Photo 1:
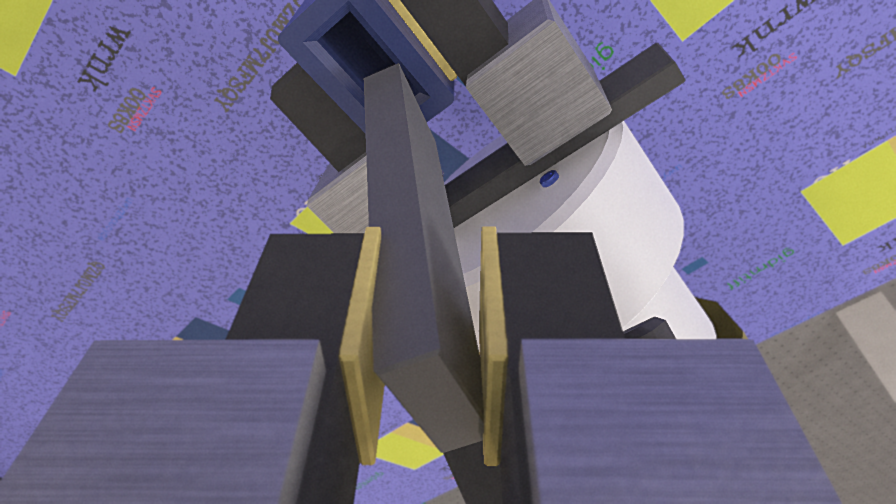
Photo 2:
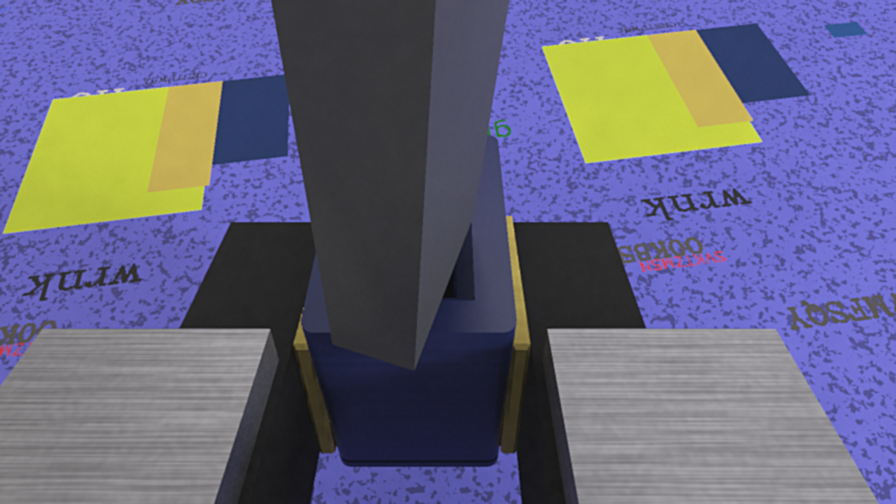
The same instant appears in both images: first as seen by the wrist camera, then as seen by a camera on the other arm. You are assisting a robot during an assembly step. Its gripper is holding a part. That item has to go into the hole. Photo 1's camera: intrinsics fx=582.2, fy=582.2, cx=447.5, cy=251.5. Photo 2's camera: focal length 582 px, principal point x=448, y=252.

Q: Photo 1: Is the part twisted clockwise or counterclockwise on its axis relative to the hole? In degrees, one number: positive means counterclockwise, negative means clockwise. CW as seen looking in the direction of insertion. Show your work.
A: Across its leading end, its midline runs from x=386, y=116 to x=416, y=104
Matched to the hole, that would run from x=388, y=120 to x=413, y=100
So it's rolled about 17° clockwise
Final answer: -17

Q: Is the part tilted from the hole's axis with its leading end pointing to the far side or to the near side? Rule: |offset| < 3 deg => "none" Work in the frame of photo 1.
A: none

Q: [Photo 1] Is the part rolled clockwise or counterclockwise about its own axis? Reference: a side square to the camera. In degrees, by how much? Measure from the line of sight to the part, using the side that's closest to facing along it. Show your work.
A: Across its leading end, its midline runs from x=386, y=116 to x=416, y=104
Square to the camera, that would run from x=384, y=112 to x=417, y=108
So it's rolled about 17° counterclockwise
Final answer: Counterclockwise, 17 deg

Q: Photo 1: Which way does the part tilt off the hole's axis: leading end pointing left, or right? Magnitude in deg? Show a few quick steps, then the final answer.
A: Leading end at x=401, y=110
50 mm back along its center line: x=420, y=255
If it were straight, that would be at x=377, y=243
The difference has a component of 44.6 px right
At about 6.17 px/mm, that's 44.6 / 6.17 = 7.2 mm
Its rear end leans asin(7.2 / 50) = 8° that way, so its leading end points left
Final answer: Left, 8 deg

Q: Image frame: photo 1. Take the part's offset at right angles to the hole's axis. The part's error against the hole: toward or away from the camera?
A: Away

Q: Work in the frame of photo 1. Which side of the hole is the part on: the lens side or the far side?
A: the far side

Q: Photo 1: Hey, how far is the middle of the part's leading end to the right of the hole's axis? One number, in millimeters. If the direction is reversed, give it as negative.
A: 9.0

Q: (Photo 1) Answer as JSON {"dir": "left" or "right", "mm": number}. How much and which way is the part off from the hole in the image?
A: {"dir": "right", "mm": 9.0}

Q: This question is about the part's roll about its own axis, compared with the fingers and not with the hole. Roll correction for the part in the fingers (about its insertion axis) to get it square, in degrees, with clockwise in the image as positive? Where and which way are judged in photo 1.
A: 20°
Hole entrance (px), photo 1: x=368, y=70
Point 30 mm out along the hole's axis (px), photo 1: x=348, y=132
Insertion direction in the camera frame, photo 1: [0.01, -0.62, 0.79]
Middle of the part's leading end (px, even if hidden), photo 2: x=410, y=275
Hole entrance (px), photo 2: x=415, y=216
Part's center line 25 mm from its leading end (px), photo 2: x=416, y=78
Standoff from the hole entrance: 1.5 mm
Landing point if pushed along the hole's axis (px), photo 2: x=410, y=284
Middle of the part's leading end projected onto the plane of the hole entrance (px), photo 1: x=401, y=107
